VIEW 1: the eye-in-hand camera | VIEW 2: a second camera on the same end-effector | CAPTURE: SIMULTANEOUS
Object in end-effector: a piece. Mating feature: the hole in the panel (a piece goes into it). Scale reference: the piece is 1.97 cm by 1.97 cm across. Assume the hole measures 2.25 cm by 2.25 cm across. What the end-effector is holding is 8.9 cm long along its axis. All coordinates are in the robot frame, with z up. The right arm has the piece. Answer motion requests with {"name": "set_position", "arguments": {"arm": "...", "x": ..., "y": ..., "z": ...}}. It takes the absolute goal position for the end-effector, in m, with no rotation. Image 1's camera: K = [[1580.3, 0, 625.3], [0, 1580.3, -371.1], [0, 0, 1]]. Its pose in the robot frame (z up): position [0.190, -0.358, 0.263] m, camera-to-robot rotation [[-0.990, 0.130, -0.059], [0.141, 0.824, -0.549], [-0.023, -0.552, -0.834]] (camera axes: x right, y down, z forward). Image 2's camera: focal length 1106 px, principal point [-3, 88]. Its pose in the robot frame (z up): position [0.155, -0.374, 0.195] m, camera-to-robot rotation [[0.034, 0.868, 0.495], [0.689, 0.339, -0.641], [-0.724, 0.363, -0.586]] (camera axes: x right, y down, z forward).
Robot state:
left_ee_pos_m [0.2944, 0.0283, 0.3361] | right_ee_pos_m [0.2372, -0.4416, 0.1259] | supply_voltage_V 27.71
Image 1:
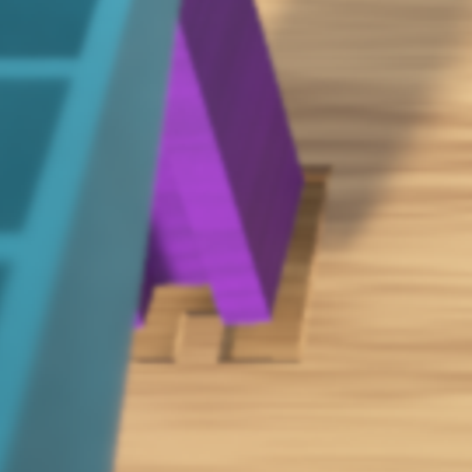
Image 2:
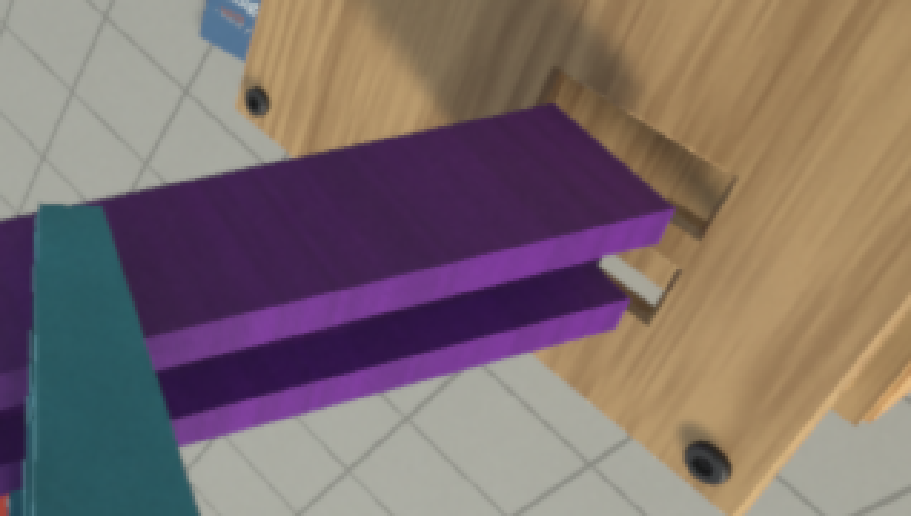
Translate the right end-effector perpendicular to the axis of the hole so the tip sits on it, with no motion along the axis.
{"name": "set_position", "arguments": {"arm": "right", "x": 0.2368, "y": -0.4428, "z": 0.1256}}
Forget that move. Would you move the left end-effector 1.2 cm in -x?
{"name": "set_position", "arguments": {"arm": "left", "x": 0.2824, "y": 0.0283, "z": 0.3361}}
